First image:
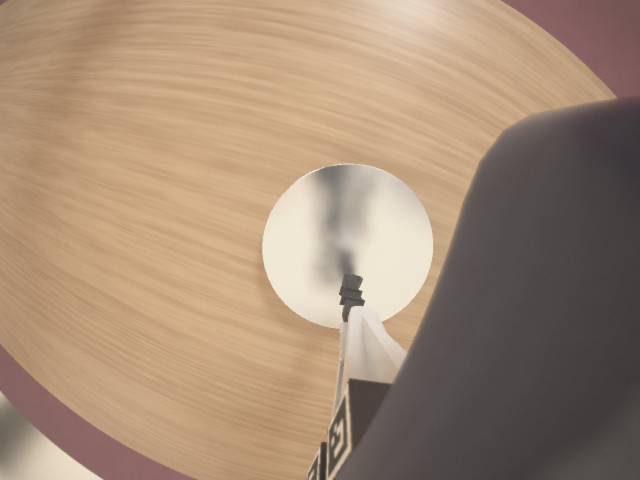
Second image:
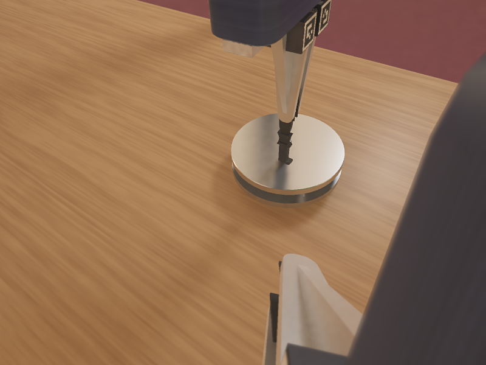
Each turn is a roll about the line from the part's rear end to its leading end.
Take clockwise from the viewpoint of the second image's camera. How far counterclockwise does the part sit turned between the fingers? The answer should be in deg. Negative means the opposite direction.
0
